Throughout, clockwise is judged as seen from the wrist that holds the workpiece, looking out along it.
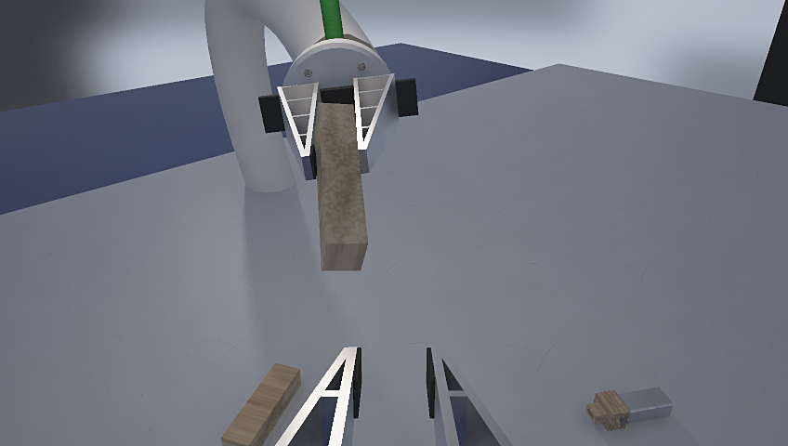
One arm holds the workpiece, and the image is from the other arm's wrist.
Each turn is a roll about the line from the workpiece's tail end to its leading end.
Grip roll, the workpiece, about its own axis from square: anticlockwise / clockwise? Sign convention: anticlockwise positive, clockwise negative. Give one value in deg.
14

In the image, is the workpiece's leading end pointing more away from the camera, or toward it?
toward
